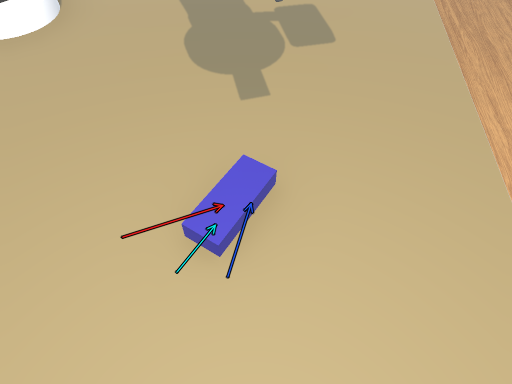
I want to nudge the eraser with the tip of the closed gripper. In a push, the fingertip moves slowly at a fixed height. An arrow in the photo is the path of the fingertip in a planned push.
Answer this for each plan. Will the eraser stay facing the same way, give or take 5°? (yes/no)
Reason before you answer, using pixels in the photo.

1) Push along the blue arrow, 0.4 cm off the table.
Center of mass: (232, 202)
Path: (227, 276) to (251, 203)
Looking along the push, its line passes 1.0 cm right of the center of mass.
The fingertip meets that side 72° from head-on, so it slides along it, and the force ends up near the center of mass.
Answer: yes
